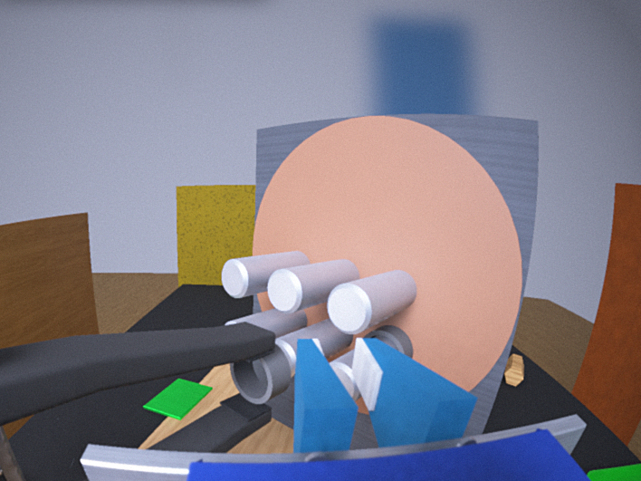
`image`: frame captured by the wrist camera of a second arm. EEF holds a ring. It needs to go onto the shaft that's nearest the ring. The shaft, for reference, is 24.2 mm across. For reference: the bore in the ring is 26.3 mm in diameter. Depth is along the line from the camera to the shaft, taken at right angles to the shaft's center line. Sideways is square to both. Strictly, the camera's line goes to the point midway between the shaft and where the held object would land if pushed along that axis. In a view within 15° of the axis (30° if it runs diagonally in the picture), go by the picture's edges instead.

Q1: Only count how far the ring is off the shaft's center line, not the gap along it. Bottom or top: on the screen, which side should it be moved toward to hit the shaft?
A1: top
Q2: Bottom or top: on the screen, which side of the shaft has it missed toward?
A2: bottom
